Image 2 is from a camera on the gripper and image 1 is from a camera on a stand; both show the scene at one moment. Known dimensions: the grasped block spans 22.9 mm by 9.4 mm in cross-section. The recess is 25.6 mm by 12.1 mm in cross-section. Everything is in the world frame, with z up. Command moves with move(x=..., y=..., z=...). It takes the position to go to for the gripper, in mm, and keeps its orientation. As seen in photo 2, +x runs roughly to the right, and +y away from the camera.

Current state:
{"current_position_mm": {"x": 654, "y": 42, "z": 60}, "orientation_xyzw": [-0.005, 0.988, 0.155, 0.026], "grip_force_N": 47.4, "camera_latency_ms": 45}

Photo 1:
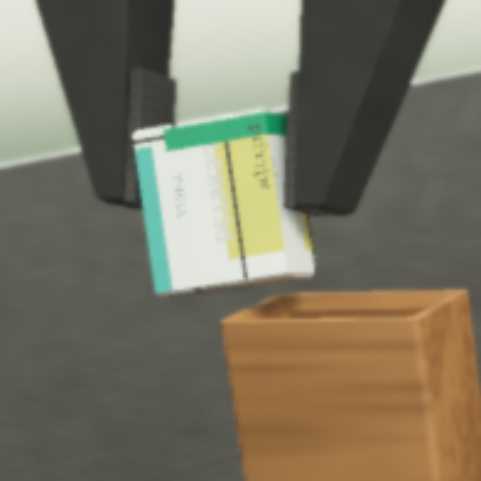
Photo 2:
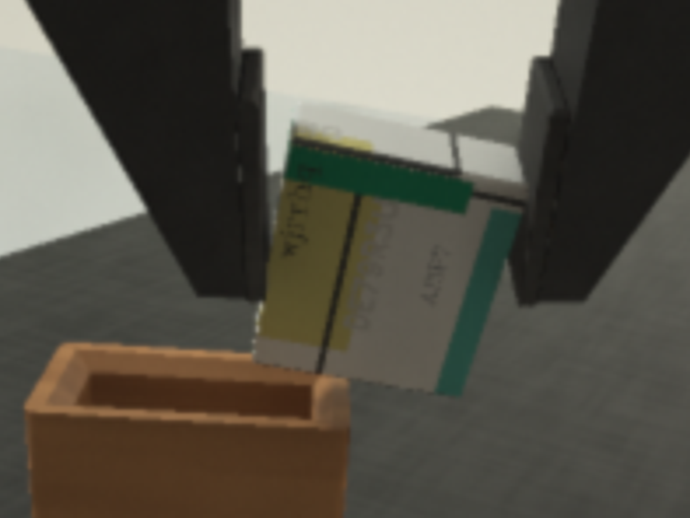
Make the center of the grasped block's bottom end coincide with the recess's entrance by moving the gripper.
move(x=637, y=41, z=56)
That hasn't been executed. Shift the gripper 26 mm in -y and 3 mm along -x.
move(x=651, y=16, z=60)
